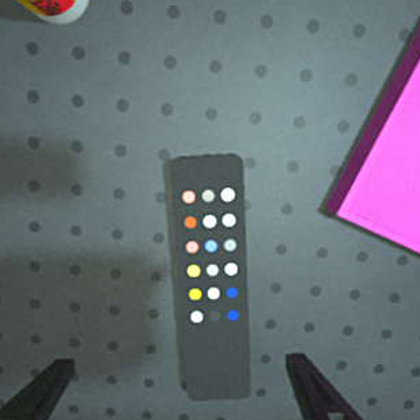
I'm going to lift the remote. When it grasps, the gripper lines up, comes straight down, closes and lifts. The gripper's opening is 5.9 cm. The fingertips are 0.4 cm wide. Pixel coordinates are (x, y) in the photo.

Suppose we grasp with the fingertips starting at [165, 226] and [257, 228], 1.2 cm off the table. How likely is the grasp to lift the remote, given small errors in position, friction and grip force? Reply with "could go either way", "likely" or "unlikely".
likely
